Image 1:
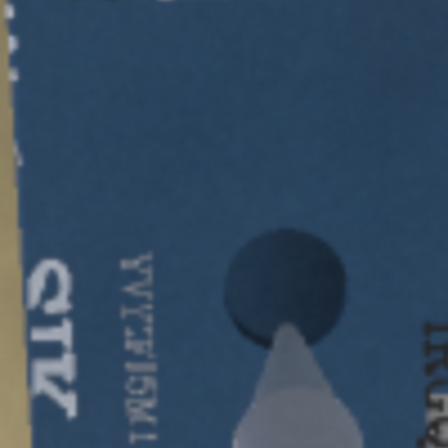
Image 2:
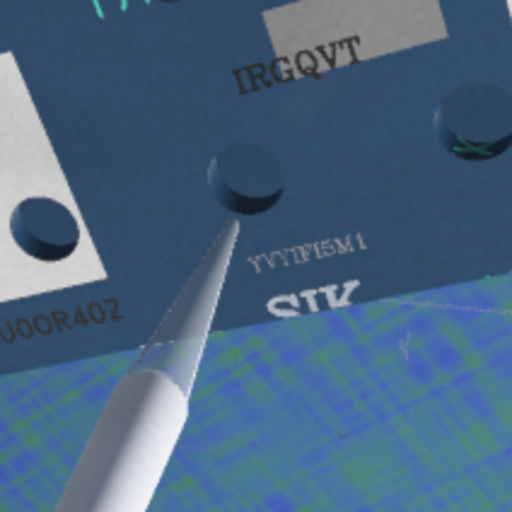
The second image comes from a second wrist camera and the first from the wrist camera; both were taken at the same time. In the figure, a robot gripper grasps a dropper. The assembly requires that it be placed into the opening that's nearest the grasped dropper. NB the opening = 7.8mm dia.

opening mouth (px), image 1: (285, 290)
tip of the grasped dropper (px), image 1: (287, 333)
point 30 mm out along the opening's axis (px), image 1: (295, 404)
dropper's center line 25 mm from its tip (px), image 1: (296, 434)
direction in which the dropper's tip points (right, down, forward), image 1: [0.02, -0.36, 0.93]
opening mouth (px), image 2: (245, 179)
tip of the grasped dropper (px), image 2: (233, 224)
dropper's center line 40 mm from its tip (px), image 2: (111, 485)
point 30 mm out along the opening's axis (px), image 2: (161, 359)
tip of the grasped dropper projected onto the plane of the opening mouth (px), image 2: (254, 178)
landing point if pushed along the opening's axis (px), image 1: (285, 304)

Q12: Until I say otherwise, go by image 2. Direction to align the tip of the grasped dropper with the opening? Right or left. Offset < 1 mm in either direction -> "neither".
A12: neither

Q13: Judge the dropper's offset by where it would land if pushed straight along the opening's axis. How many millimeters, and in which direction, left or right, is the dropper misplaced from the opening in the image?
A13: 1 mm, right

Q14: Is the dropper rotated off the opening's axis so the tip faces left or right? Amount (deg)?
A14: 0°

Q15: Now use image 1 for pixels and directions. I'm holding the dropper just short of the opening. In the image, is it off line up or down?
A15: down

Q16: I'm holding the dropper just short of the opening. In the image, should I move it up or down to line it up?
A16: up
